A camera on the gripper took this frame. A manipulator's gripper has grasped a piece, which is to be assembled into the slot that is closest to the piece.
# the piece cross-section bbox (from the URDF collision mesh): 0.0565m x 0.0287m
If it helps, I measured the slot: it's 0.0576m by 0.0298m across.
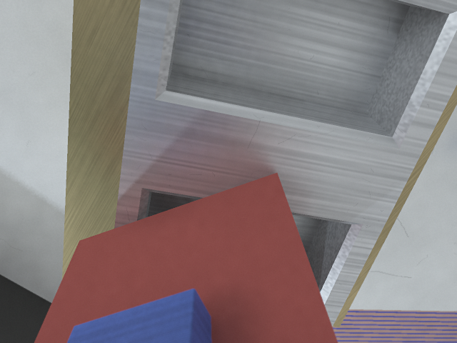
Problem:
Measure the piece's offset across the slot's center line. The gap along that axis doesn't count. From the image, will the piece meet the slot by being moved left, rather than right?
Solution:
No
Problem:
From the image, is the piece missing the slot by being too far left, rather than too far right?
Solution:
Yes
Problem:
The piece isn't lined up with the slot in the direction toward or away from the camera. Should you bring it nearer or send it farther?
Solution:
Farther
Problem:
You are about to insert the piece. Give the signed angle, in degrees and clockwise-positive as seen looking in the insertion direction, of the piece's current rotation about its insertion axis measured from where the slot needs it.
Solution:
-33°
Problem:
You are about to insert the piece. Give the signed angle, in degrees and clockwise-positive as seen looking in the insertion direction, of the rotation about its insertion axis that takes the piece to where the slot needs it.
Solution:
+33°
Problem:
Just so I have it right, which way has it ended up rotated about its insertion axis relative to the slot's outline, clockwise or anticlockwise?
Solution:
Anticlockwise
